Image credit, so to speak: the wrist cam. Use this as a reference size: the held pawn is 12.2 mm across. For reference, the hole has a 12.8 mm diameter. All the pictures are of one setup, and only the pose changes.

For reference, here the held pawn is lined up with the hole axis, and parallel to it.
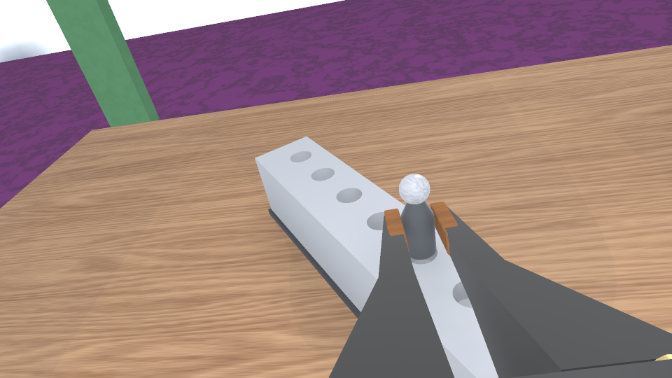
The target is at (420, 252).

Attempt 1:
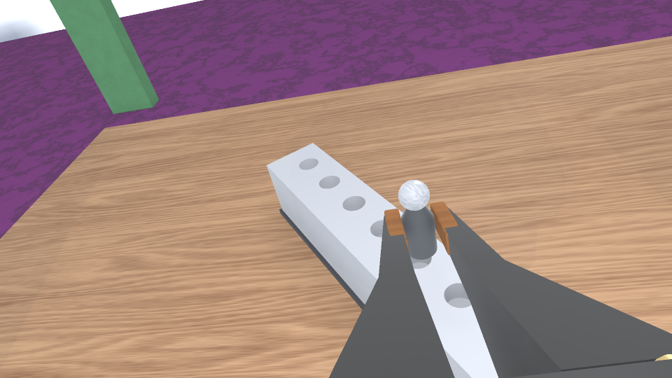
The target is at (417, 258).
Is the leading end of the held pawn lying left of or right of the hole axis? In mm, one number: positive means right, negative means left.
2
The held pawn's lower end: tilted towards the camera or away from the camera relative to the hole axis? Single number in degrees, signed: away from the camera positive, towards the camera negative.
4
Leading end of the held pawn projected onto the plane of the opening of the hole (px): (426, 286)
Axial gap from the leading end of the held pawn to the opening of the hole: 23 mm

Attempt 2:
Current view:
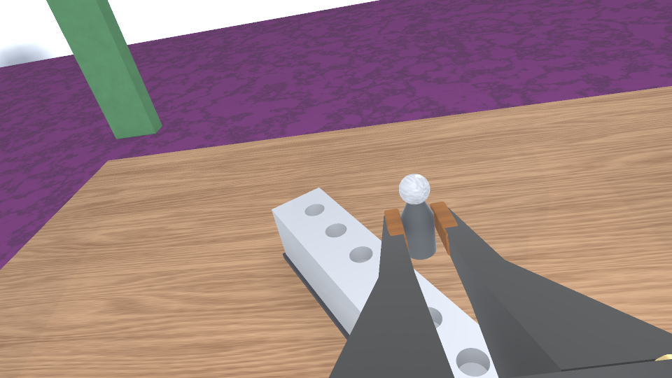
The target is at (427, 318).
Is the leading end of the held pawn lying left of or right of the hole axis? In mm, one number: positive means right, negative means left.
0
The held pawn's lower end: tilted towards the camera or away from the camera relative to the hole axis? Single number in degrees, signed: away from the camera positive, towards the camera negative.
0
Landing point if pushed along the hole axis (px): (427, 318)
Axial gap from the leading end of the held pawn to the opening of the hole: 40 mm

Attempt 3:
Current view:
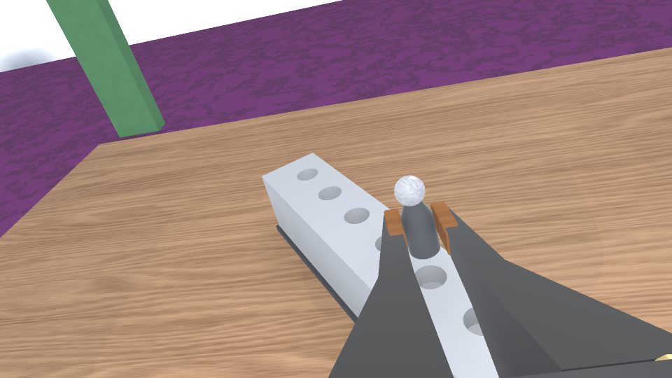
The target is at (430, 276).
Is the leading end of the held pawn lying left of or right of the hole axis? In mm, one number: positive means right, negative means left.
-1
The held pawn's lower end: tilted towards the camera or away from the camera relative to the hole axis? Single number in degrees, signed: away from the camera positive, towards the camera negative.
1
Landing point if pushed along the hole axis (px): (427, 266)
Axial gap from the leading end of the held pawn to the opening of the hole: 10 mm

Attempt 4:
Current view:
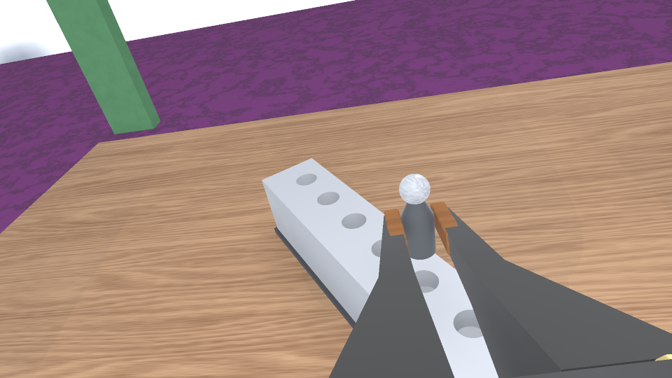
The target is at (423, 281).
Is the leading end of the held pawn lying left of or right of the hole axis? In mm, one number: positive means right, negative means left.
0
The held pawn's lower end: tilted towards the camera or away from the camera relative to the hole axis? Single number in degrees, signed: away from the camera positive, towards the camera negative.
0
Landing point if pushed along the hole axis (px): (423, 281)
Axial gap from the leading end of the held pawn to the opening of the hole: 18 mm

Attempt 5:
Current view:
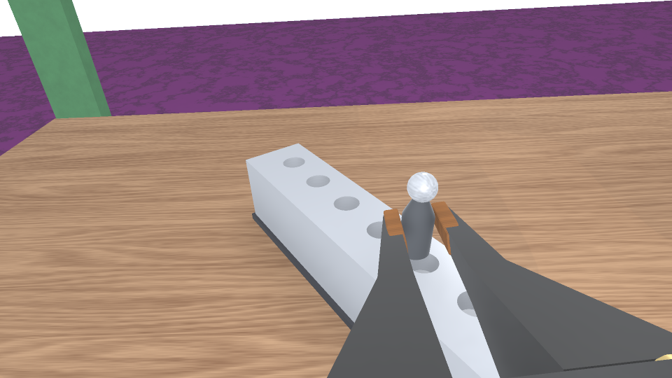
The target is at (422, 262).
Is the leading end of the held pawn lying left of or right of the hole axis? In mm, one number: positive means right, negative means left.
-4
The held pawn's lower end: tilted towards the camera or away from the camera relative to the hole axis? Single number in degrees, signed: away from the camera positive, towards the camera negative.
-1
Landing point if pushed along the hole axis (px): (412, 265)
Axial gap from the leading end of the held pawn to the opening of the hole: 8 mm

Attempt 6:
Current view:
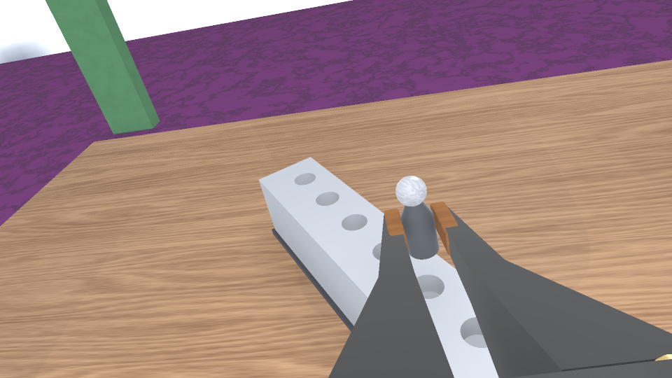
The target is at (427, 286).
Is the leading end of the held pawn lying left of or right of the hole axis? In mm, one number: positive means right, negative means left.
0
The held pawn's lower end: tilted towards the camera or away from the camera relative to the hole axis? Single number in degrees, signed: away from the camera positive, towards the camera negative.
2
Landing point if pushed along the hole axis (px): (425, 271)
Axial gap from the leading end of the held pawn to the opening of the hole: 12 mm

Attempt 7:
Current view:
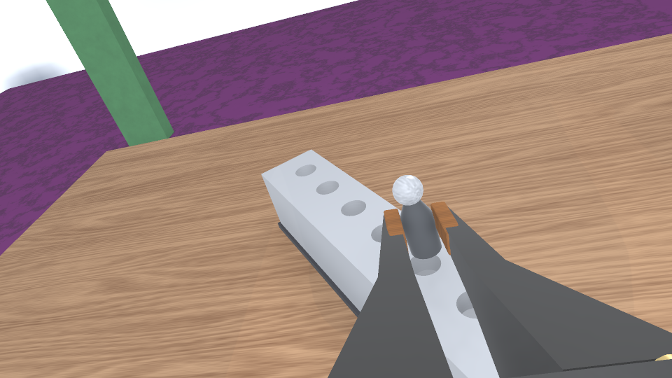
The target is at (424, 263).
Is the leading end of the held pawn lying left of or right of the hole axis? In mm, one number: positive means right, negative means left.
2
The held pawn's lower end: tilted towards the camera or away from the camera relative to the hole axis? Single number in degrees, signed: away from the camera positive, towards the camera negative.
0
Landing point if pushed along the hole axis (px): (428, 261)
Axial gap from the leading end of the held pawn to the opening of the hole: 7 mm
